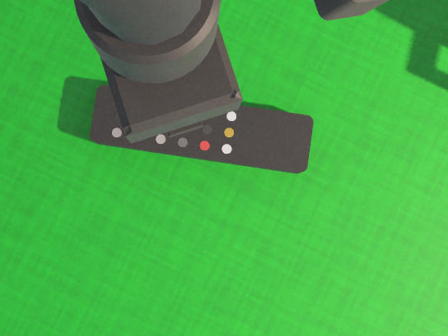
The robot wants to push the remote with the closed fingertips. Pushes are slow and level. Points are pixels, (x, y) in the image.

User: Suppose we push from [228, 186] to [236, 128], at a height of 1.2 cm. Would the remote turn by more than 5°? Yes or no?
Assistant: Yes
